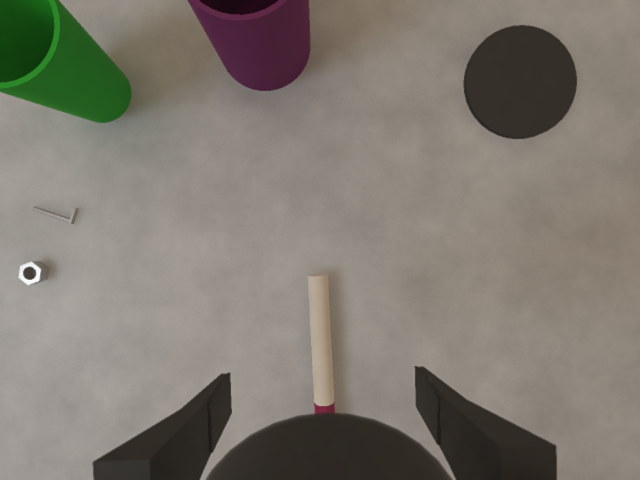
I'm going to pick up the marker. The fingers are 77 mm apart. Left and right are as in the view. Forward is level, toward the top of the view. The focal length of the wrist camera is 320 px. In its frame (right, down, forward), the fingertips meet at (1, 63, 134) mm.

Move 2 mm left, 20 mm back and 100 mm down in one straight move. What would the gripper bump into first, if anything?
Nothing

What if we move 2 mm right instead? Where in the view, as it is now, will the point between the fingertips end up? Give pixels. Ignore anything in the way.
(328, 389)

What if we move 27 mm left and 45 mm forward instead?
(258, 282)
